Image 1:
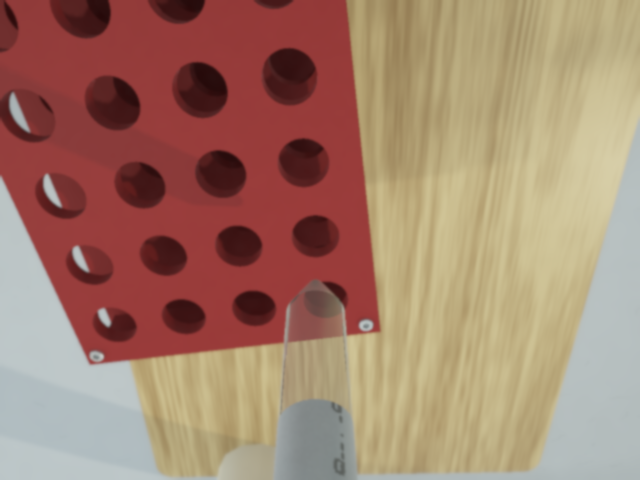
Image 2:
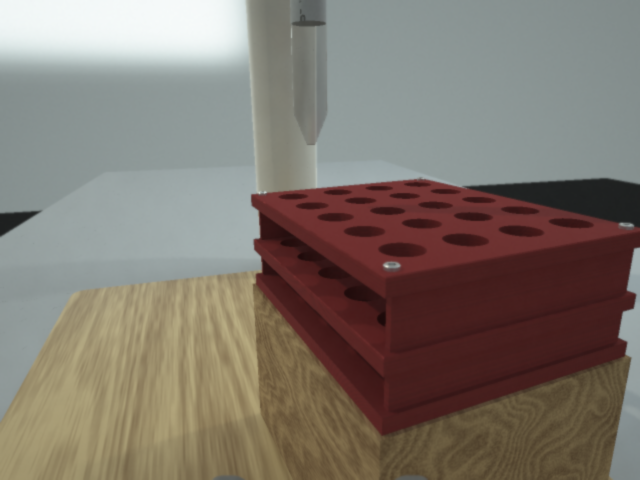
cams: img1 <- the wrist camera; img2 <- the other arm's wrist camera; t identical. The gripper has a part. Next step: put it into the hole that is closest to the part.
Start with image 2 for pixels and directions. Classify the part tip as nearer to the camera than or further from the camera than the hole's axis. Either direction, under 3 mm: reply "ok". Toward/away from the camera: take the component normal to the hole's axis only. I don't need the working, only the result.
ok
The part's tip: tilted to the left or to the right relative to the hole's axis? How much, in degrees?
left, 0.1 degrees
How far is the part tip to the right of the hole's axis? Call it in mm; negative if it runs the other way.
0
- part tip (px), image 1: (315, 285)
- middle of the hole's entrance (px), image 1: (315, 236)
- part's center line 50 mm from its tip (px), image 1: (315, 409)
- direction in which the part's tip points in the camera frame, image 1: [0.00, -0.50, 0.86]
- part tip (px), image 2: (311, 144)
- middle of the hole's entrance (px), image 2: (312, 205)
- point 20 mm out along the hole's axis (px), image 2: (311, 166)
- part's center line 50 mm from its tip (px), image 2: (308, 35)
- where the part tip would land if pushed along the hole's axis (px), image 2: (312, 205)
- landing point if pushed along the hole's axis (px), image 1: (315, 236)
